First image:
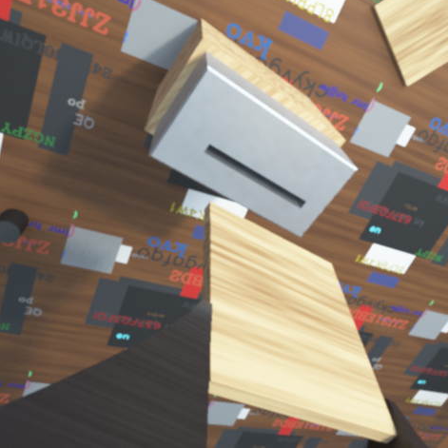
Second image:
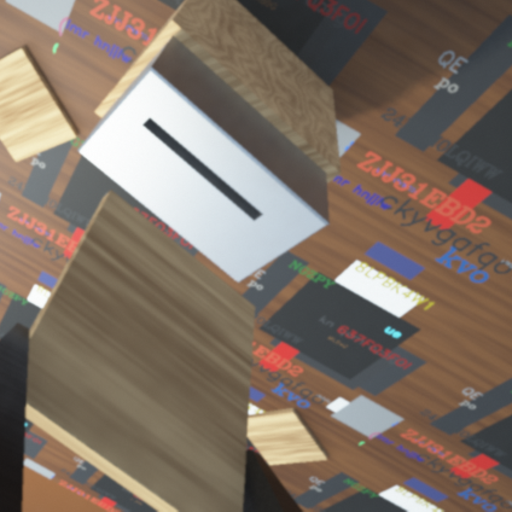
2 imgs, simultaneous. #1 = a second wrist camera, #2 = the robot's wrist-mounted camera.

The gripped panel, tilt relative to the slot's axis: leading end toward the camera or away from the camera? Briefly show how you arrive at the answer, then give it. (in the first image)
Leading end at [272, 238]
50 mm back along its center line: [302, 378]
If it were straight, that would be at [309, 370]
The difference has a component of 5.2 px away from the camera
At about 2.98 px/mm, that's 5.2 / 2.98 = 1.7 mm
Its back end leans asin(1.7 / 50) = 2° that way, so its leading end points toward the camera
=> Toward
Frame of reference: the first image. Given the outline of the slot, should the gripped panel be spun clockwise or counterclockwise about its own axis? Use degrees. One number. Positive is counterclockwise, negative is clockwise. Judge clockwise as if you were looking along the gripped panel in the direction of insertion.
0
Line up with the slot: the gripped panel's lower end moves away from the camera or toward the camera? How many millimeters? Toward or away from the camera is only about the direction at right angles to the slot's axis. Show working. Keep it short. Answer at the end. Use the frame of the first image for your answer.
The first image: leading end at [272, 238], slot at [258, 178]
The second image: leading end at [180, 252], slot at [203, 170]
Let g be the gap along the axis, d the offset away from the first image's camera, and s the offset to the right in the first image
s ≈ -1.1 mm
In the first image it looks 19.7 mm out along the axis: 0.46 g + 0.89 d + 0.01 s = 19.7
In the second image it looks 21.6 mm out along the axis: 0.53 g - 0.78 d + 0.32 s = 21.6
Solving: g = 42.0 mm, d = 0.4 mm
=> Toward, 0.4 mm
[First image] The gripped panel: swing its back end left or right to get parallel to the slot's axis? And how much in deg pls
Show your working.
Leading end at [272, 238]
50 mm back along its center line: [302, 378]
If it were straight, that would be at [309, 370]
The difference has a component of 8.9 px left
At about 4.66 px/mm, that's 8.9 / 4.66 = 1.9 mm
Its back end leans asin(1.9 / 50) = 2° that way, so its leading end points right
=> Right, 2 deg
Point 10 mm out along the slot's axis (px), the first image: [261, 189]
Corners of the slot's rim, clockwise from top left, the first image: [209, 143], [306, 201], [300, 208], [203, 152]
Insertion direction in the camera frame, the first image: [-0.20, -0.46, 0.87]
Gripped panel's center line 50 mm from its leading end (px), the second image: [133, 430]
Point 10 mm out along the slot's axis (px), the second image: [198, 187]
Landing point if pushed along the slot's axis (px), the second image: [206, 168]
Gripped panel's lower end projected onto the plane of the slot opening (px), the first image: [255, 180]
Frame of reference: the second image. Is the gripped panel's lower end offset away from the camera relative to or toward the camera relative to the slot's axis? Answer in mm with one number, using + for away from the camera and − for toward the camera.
-0.9
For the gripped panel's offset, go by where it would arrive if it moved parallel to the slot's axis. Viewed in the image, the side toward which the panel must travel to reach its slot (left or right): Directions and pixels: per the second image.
Left
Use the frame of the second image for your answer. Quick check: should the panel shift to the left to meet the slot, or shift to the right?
It should shift to the left.
